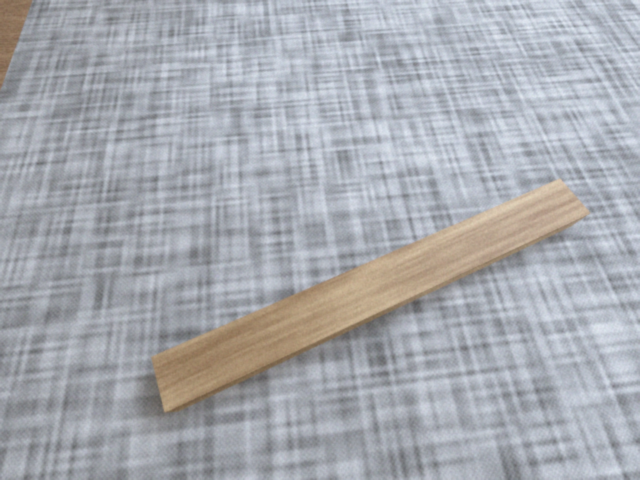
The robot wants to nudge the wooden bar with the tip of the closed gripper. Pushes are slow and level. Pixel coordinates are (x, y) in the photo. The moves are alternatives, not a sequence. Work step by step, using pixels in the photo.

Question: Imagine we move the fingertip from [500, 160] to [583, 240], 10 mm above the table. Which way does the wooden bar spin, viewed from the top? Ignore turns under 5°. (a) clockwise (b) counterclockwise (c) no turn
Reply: Center of mass: [388, 283]
Looking along the push, its line passes 119 mm left of the center of mass.
Pushing on the left turns it clockwise.
Answer: a

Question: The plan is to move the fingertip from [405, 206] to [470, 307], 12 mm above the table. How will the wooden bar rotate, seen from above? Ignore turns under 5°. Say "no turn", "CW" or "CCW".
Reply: Center of mass: [388, 283]
Looking along the push, its line passes 34 mm left of the center of mass.
Pushing on the left turns it clockwise.
Answer: CW

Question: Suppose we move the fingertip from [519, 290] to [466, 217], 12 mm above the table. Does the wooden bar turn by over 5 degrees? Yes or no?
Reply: Center of mass: [388, 283]
Looking along the push, its line passes 66 mm right of the center of mass.
Pushing on the right turns it counterclockwise.
Answer: Yes

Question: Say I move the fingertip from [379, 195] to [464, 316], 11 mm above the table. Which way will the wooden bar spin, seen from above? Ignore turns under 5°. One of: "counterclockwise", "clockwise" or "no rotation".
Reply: Center of mass: [388, 283]
Looking along the push, its line passes 27 mm left of the center of mass.
Pushing on the left turns it clockwise.
Answer: clockwise

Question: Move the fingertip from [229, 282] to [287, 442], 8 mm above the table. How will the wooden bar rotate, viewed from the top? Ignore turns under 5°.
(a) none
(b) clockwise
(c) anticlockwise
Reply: Center of mass: [388, 283]
Looking along the push, its line passes 85 mm right of the center of mass.
Pushing on the right turns it counterclockwise.
Answer: c

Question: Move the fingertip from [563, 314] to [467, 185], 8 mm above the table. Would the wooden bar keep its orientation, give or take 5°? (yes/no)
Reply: Center of mass: [388, 283]
Looking along the push, its line passes 83 mm right of the center of mass.
Pushing on the right turns it counterclockwise.
Answer: no
